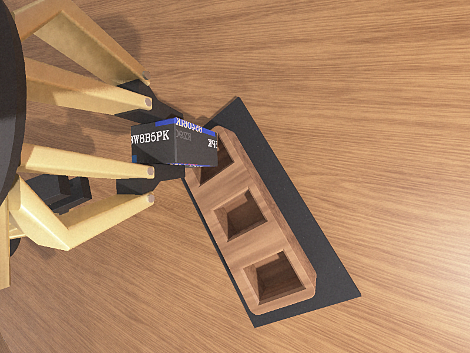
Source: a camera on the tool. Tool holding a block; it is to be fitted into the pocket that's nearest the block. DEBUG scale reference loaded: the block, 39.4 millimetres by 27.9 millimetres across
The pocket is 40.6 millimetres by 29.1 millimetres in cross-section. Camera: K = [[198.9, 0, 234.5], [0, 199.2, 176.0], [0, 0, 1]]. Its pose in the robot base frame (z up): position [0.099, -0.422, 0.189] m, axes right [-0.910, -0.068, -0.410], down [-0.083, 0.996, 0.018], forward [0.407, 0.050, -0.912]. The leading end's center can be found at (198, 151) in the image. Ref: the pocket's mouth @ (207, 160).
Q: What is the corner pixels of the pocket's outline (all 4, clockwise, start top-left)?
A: (185, 158), (216, 134), (232, 161), (198, 184)
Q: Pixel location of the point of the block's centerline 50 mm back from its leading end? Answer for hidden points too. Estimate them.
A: (153, 143)
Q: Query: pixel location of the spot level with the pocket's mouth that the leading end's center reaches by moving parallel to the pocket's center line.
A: (204, 152)
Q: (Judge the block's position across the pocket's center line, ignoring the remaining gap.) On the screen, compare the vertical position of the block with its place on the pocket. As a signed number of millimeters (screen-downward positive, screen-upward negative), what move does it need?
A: +6.6 mm
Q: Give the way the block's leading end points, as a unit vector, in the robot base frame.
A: [-0.01, 0.01, -1.00]
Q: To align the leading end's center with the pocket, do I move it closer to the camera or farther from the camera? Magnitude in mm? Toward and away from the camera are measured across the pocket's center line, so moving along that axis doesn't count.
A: Closer, 4.3 mm
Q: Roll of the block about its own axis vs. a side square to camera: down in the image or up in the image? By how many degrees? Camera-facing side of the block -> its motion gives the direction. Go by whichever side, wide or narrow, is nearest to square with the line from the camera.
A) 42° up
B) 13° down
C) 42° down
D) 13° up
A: D
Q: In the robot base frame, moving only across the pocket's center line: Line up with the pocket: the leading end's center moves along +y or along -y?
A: +y
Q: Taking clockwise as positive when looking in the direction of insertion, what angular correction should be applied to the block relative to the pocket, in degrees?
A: -29°
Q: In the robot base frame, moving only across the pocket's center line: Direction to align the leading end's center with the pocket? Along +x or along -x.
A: -x
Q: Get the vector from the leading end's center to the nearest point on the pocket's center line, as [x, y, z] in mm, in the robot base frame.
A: [-3.8, 6.9, 0.0]
